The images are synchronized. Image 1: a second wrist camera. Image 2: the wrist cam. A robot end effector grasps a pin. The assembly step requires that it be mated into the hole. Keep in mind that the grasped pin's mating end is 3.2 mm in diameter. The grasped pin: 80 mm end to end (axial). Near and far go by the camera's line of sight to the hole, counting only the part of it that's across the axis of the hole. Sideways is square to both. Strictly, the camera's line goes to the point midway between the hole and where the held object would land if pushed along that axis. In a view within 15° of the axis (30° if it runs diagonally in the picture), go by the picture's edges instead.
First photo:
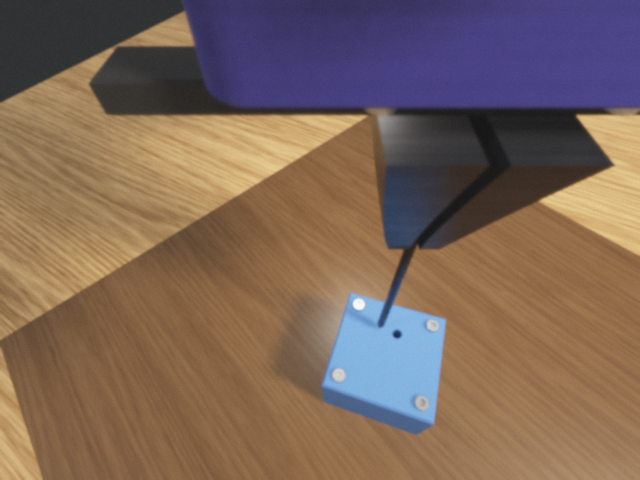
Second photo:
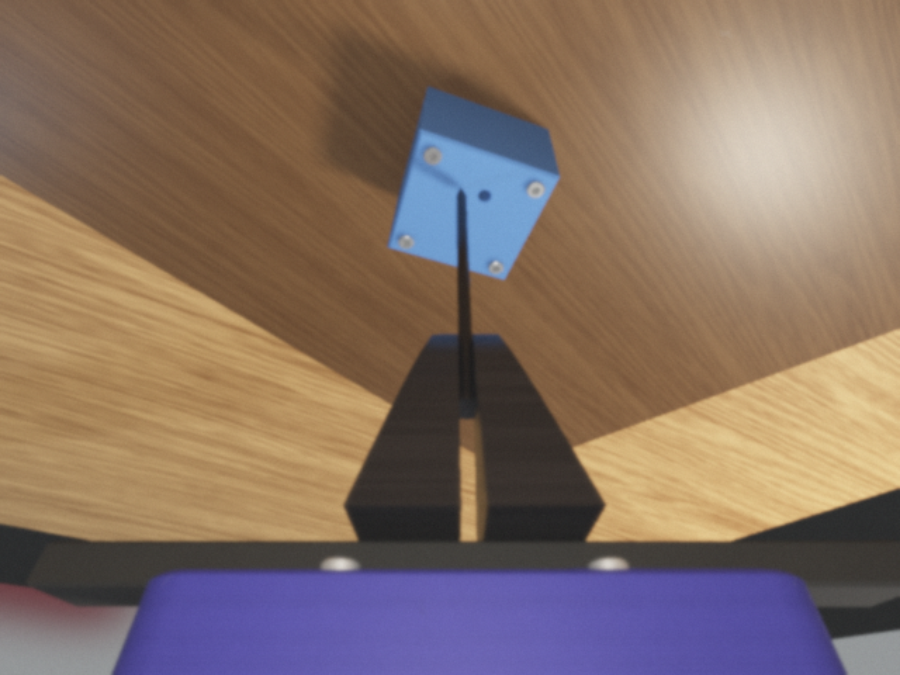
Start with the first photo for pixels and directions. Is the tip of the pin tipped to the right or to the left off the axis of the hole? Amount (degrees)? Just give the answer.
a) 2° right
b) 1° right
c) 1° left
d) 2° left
d
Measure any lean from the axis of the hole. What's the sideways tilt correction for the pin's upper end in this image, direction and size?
Left, 2°
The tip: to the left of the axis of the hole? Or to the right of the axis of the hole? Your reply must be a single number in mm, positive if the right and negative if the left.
-7.6
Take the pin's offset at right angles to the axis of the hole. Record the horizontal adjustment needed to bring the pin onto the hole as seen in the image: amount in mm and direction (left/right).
7.6 mm right
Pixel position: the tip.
(379, 327)
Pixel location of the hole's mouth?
(397, 333)
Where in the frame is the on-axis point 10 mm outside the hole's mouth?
(400, 324)
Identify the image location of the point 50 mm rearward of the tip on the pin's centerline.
(402, 266)
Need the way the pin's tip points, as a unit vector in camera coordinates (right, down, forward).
[0.00, 0.59, 0.81]
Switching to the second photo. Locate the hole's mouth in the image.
(484, 196)
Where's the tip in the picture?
(461, 188)
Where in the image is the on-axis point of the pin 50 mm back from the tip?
(464, 300)
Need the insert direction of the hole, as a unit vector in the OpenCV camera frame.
[0.04, -0.74, 0.68]
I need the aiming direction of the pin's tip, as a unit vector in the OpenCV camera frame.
[0.00, -0.74, 0.68]
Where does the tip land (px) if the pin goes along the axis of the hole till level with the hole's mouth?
(461, 188)
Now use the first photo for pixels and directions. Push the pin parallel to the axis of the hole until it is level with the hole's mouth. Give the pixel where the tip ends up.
(379, 328)
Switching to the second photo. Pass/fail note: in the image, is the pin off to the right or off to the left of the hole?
Off to the left
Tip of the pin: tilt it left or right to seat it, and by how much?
Right by 2°
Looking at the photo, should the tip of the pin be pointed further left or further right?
It should be pointed further right.
